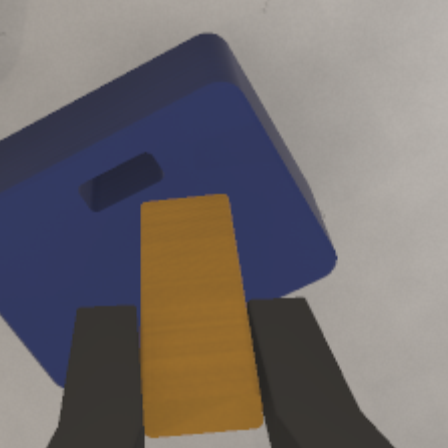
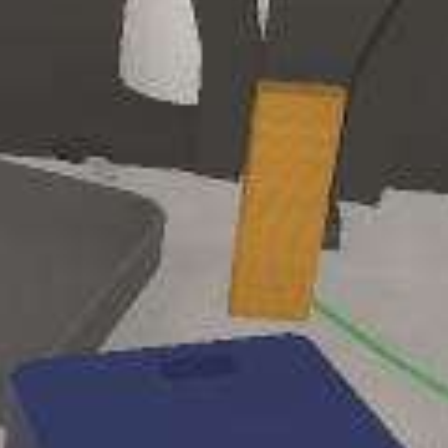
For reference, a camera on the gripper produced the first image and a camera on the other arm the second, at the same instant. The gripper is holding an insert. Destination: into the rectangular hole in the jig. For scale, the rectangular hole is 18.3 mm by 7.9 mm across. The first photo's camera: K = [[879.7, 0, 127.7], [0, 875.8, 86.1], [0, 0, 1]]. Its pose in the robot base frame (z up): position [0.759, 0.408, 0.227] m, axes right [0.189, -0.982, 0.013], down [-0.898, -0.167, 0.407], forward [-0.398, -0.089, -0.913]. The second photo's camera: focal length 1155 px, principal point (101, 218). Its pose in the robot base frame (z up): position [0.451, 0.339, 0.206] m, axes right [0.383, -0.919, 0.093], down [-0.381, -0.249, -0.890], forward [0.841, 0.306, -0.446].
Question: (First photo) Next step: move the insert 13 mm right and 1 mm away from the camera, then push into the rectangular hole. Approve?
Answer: Not yet. That move goes the wrong way. Twist the insert 22 degrees counterclockwise, as seen from its rear end. Move the insert 13 mm left and 1 mm away from the camera. Then slide it straight in.

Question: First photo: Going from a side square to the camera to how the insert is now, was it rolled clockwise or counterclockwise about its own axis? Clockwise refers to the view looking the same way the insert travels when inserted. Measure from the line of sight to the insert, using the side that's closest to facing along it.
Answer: Counterclockwise

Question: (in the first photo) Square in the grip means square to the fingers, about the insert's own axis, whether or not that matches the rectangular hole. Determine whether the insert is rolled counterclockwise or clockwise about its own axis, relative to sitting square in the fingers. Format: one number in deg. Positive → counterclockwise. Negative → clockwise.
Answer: +6
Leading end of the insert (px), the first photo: (185, 212)
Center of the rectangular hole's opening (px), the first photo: (120, 182)
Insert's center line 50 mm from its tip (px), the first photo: (201, 405)
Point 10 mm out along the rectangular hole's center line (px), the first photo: (121, 207)
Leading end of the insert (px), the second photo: (267, 311)
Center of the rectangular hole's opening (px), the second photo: (199, 366)
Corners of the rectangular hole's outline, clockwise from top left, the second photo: (154, 361), (229, 353), (243, 372), (167, 381)
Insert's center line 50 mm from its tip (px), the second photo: (299, 98)
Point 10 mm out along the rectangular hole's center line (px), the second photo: (205, 328)
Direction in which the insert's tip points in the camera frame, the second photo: [-0.06, 0.88, 0.47]
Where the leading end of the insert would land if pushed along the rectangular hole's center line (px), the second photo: (256, 371)
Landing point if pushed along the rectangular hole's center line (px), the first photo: (180, 172)
